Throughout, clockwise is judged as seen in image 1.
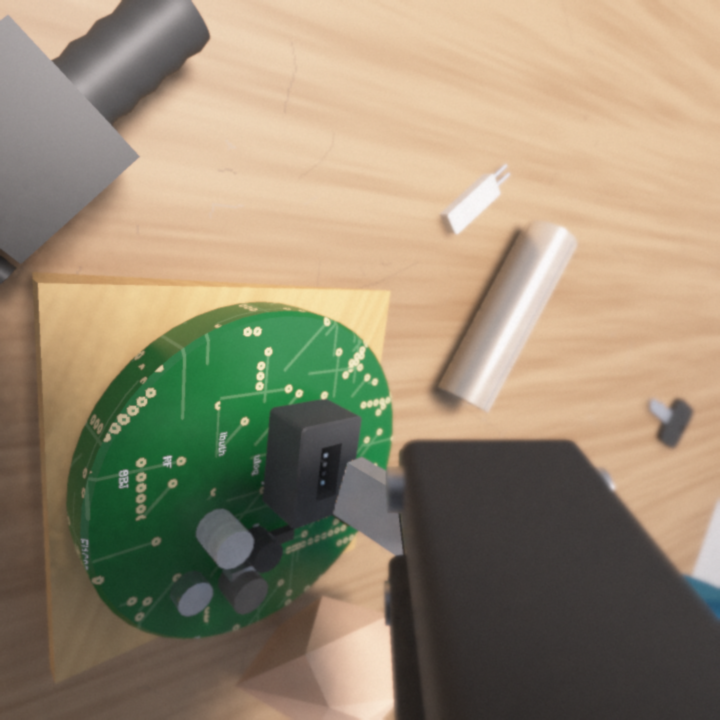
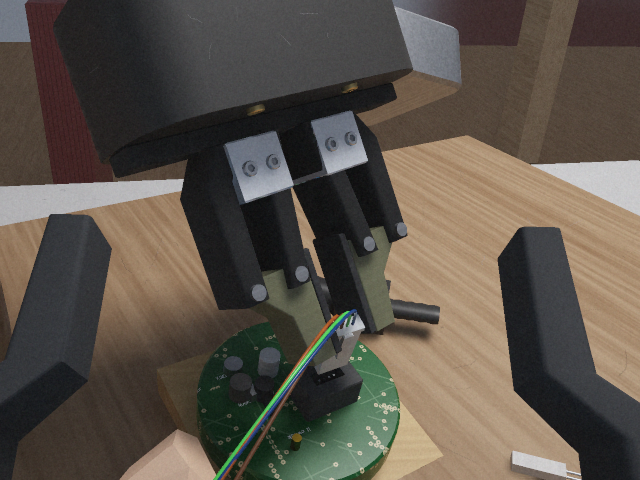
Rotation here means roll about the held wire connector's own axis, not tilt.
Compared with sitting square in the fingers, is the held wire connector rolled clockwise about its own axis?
Yes
